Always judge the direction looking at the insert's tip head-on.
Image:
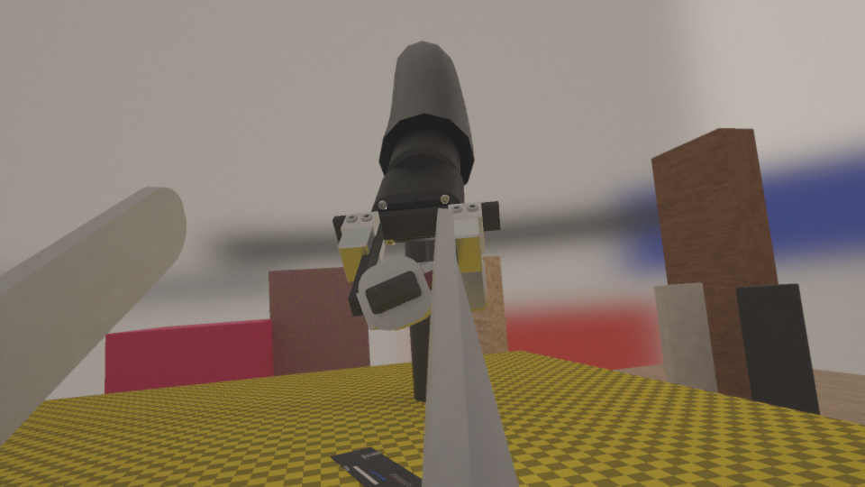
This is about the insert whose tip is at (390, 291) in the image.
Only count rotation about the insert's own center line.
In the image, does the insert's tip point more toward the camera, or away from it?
Toward
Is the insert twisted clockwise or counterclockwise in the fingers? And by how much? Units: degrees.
Counterclockwise, 19 degrees
